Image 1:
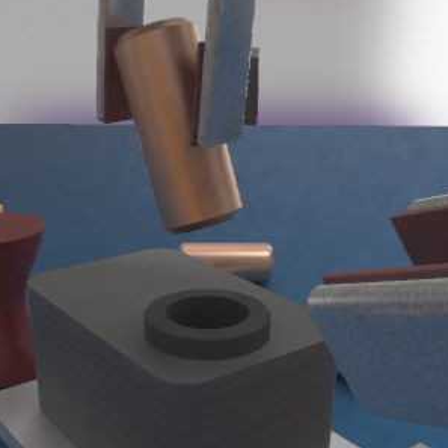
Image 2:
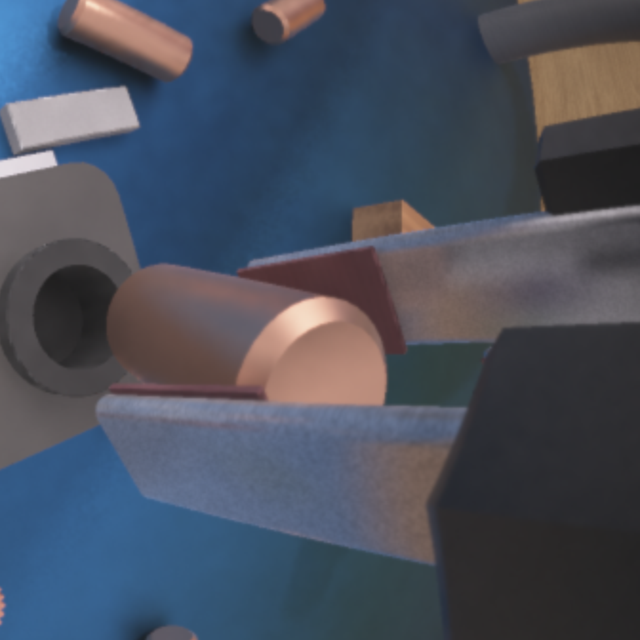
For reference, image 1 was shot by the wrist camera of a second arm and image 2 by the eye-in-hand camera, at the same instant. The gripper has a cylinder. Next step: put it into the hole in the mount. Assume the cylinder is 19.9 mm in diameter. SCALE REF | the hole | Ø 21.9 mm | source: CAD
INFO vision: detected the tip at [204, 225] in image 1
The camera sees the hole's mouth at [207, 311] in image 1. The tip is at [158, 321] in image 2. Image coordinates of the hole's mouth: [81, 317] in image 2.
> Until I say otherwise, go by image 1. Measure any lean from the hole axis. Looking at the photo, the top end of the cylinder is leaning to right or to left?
left
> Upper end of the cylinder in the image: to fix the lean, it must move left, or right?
right
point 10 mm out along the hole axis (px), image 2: [107, 315]
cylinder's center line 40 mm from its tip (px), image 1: [160, 58]
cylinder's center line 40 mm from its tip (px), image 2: [291, 384]
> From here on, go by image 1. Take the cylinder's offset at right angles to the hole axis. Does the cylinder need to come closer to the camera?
No.
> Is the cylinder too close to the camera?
Yes.
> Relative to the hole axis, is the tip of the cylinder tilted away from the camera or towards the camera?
towards
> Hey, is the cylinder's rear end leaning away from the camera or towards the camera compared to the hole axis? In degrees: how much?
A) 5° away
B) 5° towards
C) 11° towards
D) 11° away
D
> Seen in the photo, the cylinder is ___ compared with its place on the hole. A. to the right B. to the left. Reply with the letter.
B
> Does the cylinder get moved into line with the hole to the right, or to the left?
right
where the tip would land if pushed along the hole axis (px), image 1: [203, 314]
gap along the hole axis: 23.9 mm
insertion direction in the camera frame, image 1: [0.01, 0.92, 0.40]
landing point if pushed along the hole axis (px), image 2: [89, 324]
